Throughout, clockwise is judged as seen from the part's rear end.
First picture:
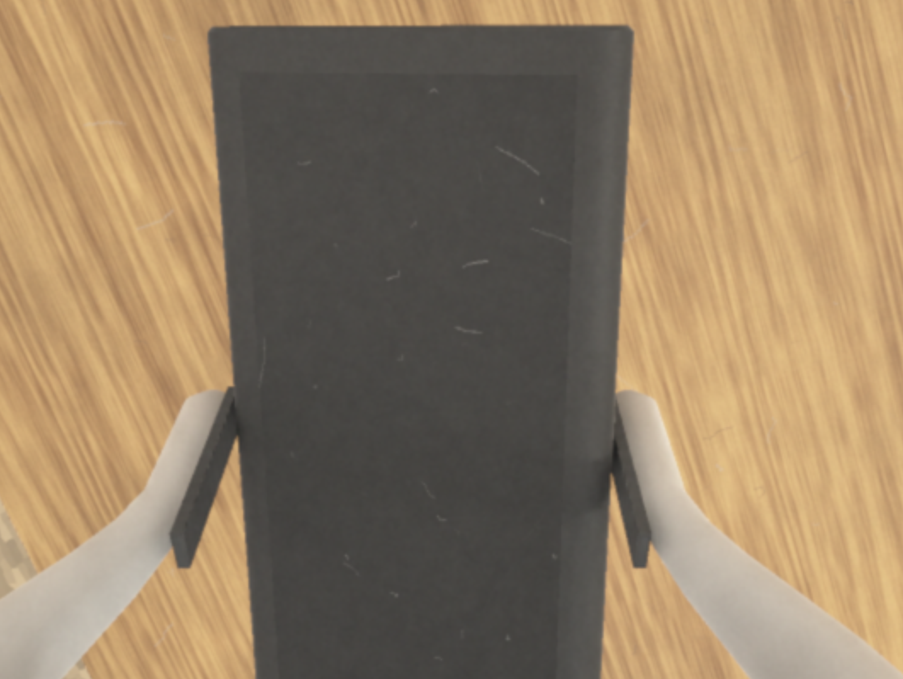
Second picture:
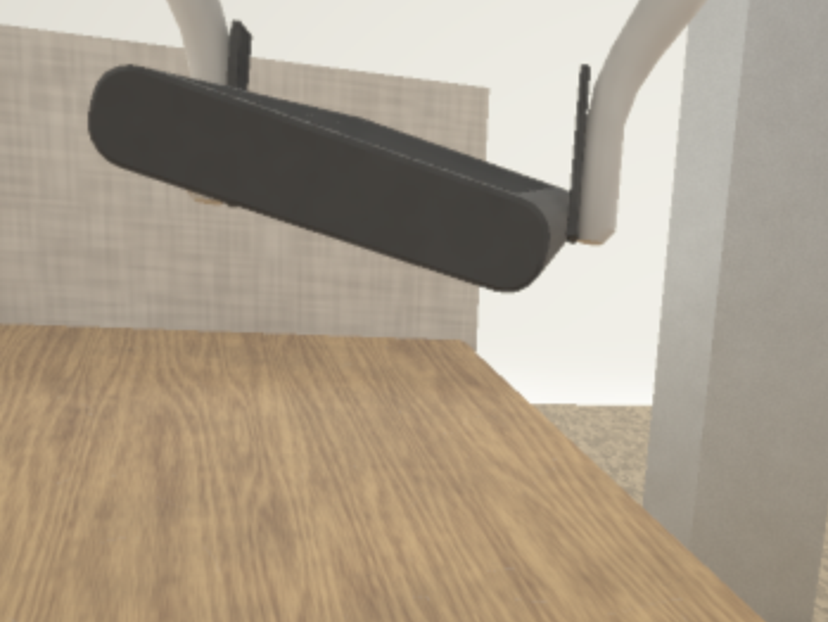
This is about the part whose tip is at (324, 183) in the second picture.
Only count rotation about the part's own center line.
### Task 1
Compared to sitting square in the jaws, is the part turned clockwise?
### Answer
no
